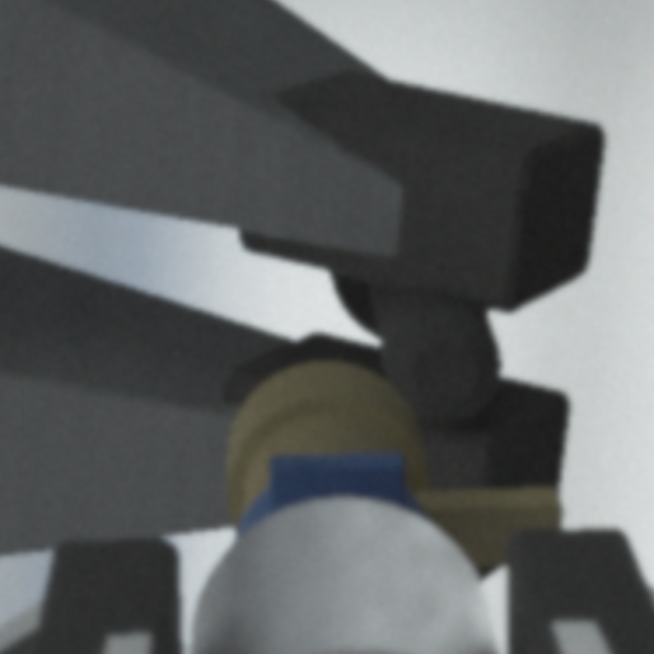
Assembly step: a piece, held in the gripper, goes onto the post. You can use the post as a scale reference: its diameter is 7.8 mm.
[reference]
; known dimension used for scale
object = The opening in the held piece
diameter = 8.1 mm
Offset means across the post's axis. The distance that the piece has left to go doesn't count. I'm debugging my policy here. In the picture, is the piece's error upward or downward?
Downward

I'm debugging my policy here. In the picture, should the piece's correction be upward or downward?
Upward

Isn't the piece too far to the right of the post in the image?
No

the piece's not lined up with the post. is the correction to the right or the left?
to the right
